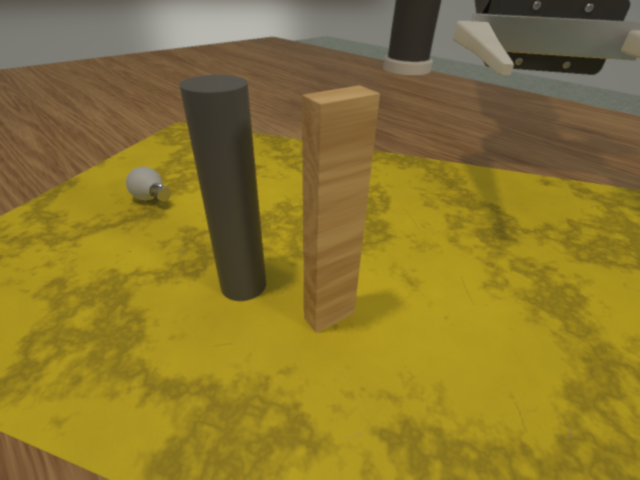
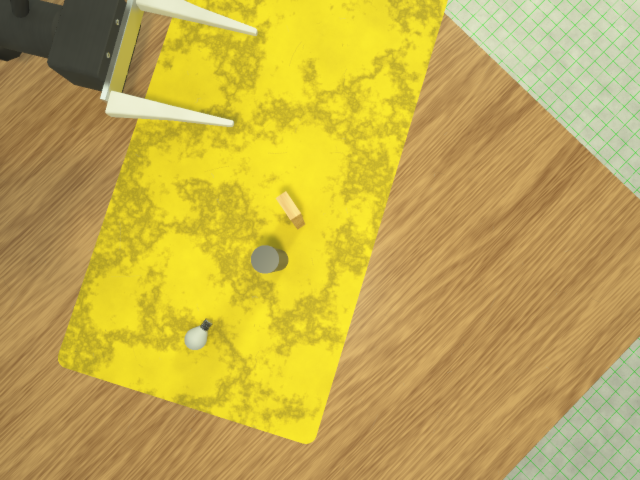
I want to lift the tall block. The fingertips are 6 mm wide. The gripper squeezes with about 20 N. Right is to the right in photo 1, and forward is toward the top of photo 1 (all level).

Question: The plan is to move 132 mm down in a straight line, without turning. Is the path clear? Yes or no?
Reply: No
